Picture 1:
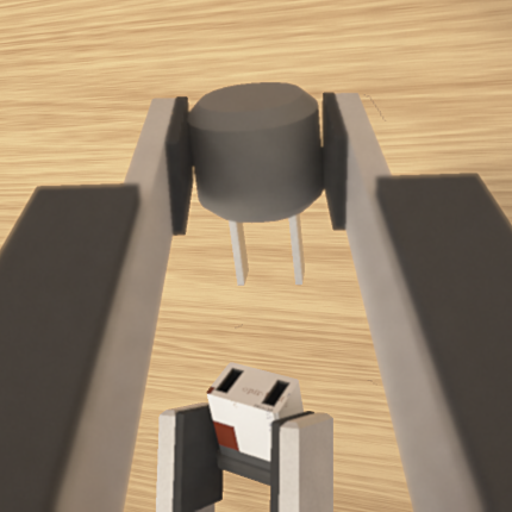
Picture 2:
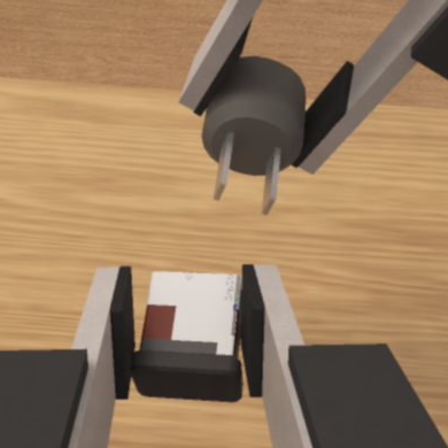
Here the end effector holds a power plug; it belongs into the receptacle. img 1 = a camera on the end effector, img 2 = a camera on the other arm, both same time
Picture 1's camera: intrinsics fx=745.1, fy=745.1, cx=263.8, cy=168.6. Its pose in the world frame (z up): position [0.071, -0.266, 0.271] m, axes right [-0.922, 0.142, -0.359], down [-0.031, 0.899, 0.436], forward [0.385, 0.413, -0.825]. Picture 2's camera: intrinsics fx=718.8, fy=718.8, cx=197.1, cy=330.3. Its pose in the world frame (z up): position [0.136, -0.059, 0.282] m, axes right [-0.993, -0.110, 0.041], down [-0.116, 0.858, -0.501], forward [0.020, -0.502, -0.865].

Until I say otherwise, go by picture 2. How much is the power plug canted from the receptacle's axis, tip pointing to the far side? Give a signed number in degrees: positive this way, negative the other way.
-4

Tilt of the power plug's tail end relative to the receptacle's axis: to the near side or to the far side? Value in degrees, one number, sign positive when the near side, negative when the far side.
-4

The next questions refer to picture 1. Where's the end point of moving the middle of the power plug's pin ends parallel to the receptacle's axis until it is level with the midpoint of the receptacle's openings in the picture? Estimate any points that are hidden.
[289, 380]

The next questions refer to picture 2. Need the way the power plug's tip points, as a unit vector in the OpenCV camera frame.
[-0.13, 0.83, -0.54]

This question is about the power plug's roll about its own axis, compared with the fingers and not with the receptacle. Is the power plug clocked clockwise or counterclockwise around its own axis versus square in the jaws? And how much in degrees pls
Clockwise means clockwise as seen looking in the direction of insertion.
Clockwise, 9 deg

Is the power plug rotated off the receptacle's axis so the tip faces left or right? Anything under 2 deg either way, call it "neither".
neither

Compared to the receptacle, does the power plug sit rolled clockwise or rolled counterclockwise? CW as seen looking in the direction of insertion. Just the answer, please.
Counterclockwise

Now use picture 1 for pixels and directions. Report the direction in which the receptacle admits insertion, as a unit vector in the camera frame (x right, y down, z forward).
[0.15, 0.89, 0.43]

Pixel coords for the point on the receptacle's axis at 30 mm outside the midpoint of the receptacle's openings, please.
[230, 282]

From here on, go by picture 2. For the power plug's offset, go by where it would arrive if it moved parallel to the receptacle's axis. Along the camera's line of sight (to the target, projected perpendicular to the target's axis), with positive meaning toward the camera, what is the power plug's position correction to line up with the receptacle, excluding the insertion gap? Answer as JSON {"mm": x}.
{"mm": 3.9}

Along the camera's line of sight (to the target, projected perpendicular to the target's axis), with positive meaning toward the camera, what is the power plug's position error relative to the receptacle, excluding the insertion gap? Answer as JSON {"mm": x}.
{"mm": -3.9}

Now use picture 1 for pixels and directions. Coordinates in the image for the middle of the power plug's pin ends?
[271, 278]

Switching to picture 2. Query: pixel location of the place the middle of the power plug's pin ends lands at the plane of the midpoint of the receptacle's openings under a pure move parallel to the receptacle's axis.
[233, 301]

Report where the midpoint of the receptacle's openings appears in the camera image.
[198, 287]

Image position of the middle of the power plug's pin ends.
[244, 200]

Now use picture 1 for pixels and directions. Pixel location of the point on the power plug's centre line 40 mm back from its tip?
[251, 105]

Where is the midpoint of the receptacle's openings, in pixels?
[252, 386]

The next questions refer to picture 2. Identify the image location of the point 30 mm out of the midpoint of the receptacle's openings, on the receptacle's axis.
[212, 183]
